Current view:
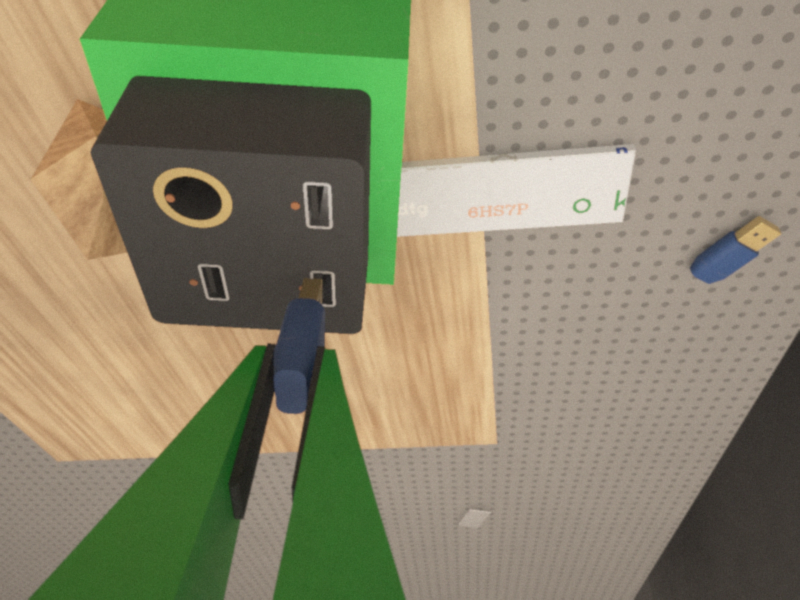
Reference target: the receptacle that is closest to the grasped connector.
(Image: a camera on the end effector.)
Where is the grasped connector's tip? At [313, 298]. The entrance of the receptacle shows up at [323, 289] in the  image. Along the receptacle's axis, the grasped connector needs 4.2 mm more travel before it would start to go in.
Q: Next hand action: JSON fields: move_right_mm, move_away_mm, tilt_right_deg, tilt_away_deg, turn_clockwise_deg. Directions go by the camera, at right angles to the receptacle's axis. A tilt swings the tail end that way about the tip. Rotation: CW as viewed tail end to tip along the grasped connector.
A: {"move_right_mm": 2.1, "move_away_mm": 0.8, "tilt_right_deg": 2, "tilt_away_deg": 15, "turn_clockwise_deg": 0}
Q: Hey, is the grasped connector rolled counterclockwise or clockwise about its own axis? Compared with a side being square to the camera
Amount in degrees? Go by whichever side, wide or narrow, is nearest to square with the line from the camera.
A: 12 degrees counterclockwise
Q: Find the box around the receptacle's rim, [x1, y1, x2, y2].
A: [312, 272, 332, 304]
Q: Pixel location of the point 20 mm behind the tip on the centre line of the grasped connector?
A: [301, 346]
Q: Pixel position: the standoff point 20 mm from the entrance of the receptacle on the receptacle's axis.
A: [314, 351]
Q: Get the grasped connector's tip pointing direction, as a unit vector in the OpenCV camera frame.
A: [0.02, -0.55, 0.83]
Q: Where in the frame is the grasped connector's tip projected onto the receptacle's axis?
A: [321, 301]
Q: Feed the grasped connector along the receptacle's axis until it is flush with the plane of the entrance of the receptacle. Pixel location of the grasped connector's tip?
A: [315, 285]
